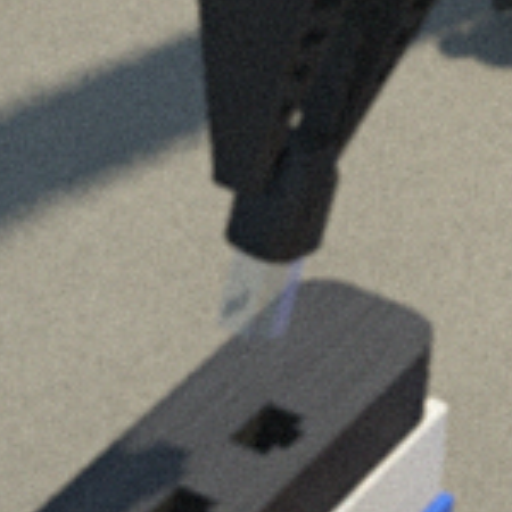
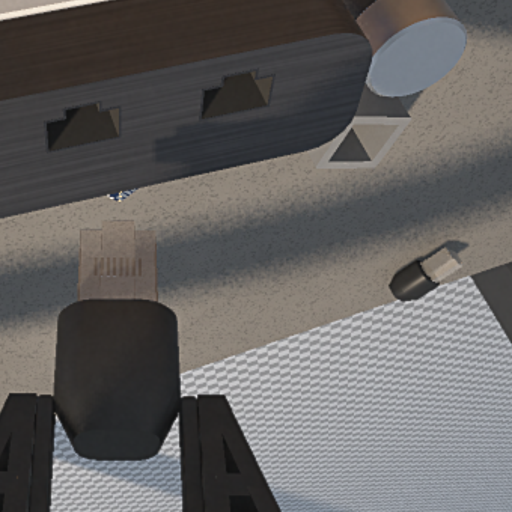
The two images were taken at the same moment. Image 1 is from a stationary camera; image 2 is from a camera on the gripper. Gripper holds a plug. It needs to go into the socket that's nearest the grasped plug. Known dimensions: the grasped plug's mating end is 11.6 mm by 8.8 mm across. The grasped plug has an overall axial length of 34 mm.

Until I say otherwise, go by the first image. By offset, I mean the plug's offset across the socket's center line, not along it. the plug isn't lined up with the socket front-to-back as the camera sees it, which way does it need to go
forward, toward the camera

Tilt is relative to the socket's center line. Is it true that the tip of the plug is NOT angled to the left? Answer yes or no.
no

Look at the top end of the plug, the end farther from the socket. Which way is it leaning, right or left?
Right

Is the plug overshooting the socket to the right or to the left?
left

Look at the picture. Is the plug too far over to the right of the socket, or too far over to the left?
left

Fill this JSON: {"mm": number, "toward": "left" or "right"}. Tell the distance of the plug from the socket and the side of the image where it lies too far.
{"mm": 3.4, "toward": "left"}

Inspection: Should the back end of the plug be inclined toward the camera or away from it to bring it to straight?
The back end should be inclined 11° toward the camera.
